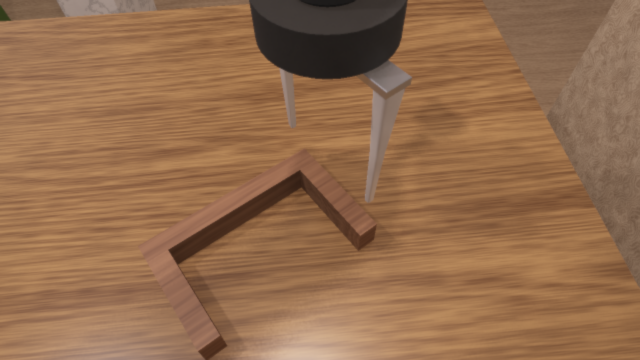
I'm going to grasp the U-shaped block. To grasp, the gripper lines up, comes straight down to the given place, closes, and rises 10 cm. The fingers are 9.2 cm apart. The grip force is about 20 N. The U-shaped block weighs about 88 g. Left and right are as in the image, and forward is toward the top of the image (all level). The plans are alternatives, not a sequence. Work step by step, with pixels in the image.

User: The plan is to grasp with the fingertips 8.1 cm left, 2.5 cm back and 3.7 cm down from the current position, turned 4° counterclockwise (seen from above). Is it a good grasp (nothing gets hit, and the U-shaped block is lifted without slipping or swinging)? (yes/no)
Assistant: Open fingertips: (202, 178) and (265, 248)
Their height above the table: 1.2 cm
Way in: clear.
The fingers overlap it by 1.5 cm from their tips.
Width at the pads: 1.7 cm
Once gripped, the pads press on it about 5° from head-on.
Weight: about 88 g
Center of mass: (250, 229), 2.4 cm horizontally from the middle of where it's gripped
The pads can hold that.
Answer: yes

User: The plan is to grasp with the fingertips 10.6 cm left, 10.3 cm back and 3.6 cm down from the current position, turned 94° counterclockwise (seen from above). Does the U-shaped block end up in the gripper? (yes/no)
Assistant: Open fingertips: (130, 346) and (237, 263)
Their height above the table: 1.4 cm
Way in: clear.
The fingers overlap it by 1.3 cm from their tips.
Width at the pads: 1.6 cm
Once gripped, the pads press on it about 5° from head-on.
Weight: about 88 g
Center of mass: (250, 229), 7.4 cm horizontally from the middle of where it's gripped
The pads can hold that.
Answer: yes

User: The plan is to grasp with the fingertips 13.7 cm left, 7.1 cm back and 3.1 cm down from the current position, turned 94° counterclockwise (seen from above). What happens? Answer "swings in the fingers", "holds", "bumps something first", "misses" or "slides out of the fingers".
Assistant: Open fingertips: (96, 299) and (202, 224)
Their height above the table: 1.9 cm
Way in: a finger hits the U-shaped block at (205, 218).
Answer: bumps something first

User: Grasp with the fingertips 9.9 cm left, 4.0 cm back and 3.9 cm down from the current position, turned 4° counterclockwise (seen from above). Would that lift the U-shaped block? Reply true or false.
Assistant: Open fingertips: (180, 194) and (242, 267)
Their height above the table: 1.0 cm
Way in: clear.
The fingers overlap it by 1.7 cm from their tips.
Width at the pads: 1.6 cm
Once gripped, the pads press on it about 5° from head-on.
Weight: about 88 g
Center of mass: (250, 229), 3.6 cm horizontally from the middle of where it's gripped
The pads can hold that.
Answer: true

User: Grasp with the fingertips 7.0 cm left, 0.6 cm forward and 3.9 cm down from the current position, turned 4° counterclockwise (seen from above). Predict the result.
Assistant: Open fingertips: (219, 153) and (281, 216)
Their height above the table: 1.0 cm
Way in: clear.
The fingers overlap it by 1.7 cm from their tips.
Width at the pads: 1.6 cm
Once gripped, the pads press on it head-on.
Weight: about 88 g
Center of mass: (250, 229), 3.5 cm horizontally from the middle of where it's gripped
The pads can hold that.
Answer: It's held firmly, and lifts cleanly.
